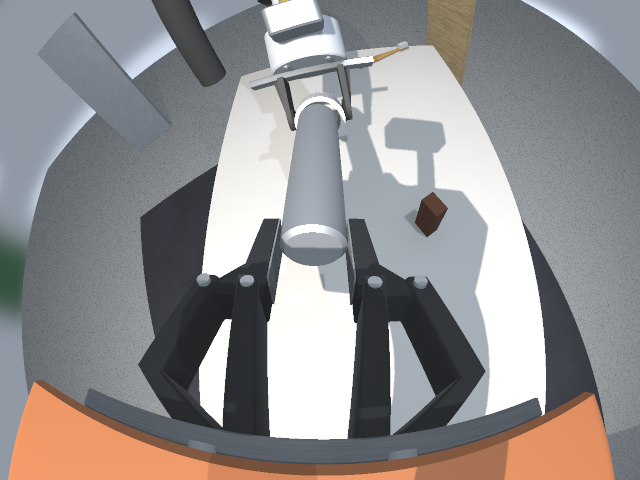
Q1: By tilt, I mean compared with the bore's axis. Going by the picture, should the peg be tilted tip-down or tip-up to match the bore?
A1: tip-down
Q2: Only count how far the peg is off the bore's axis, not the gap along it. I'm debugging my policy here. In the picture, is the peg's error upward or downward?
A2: Upward
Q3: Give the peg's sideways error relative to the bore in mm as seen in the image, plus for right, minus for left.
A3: -2 mm
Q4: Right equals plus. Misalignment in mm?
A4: -2 mm
